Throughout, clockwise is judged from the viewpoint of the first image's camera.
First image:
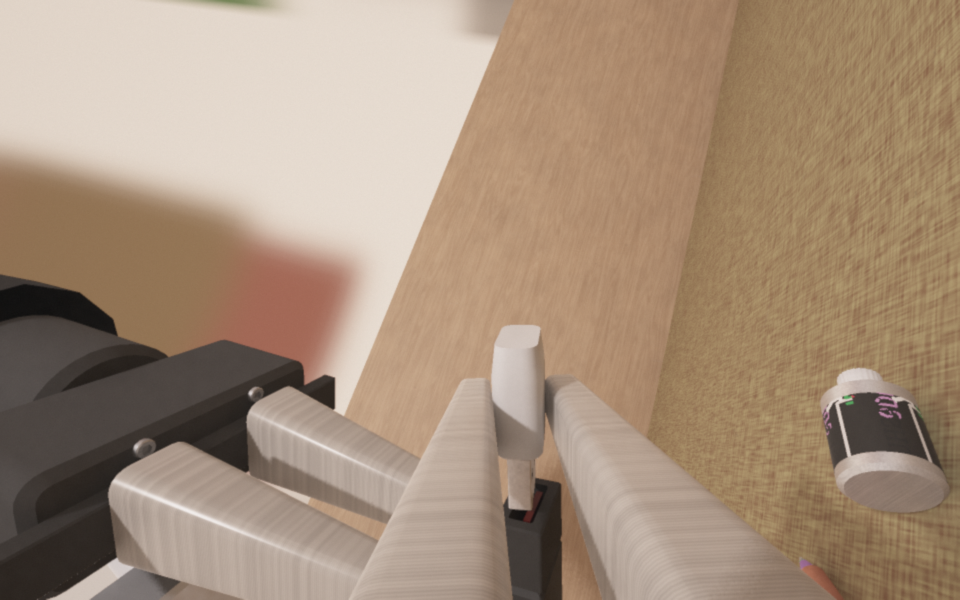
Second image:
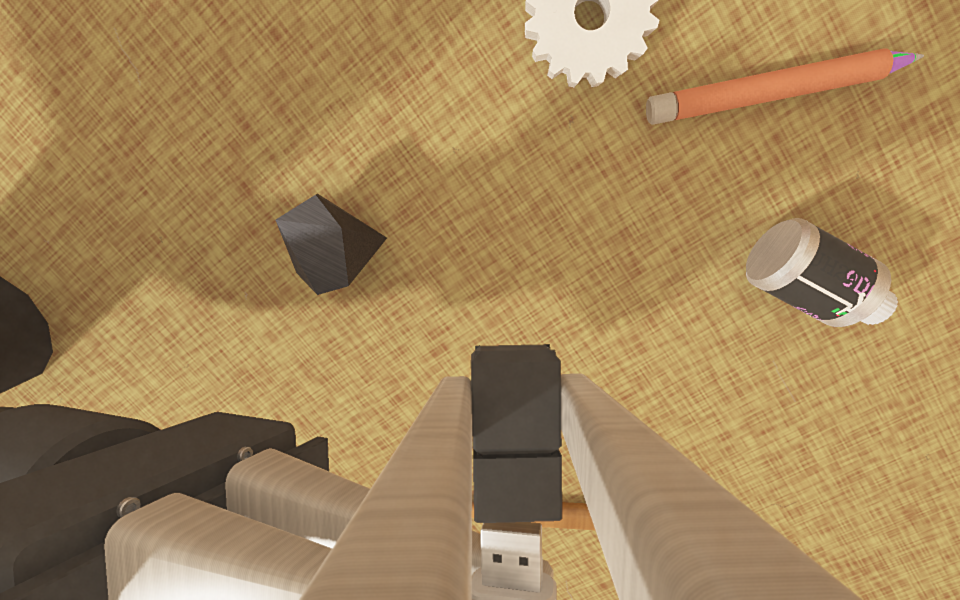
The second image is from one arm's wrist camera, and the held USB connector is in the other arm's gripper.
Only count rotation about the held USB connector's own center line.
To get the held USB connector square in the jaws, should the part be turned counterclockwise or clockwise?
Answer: counterclockwise
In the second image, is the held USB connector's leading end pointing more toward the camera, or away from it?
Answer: toward
